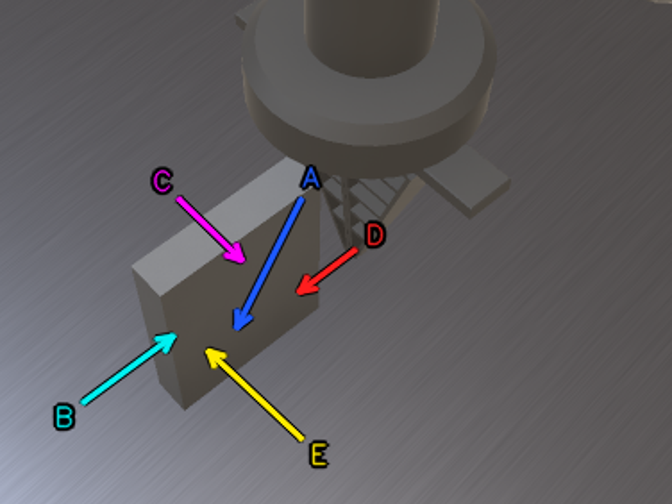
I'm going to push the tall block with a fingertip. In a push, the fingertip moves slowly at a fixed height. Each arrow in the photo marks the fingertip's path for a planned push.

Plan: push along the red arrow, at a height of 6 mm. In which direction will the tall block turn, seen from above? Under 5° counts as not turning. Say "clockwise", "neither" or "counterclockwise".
neither
